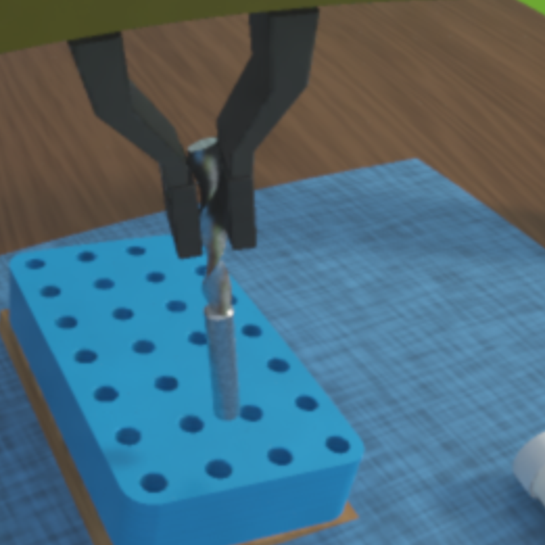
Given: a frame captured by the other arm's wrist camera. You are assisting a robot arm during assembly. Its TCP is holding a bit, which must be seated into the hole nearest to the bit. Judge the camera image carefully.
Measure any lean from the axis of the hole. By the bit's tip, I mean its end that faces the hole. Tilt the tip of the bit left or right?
Left
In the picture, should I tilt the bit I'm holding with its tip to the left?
Yes
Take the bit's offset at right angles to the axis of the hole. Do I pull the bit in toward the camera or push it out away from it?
Pull it in toward the camera, 6.9 mm.
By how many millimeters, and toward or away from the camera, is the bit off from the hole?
6.9 mm away from the camera.
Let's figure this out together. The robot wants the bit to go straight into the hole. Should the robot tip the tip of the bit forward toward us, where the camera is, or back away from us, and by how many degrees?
Forward toward us, 9 degrees.
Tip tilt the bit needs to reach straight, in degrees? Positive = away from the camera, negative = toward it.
-9°
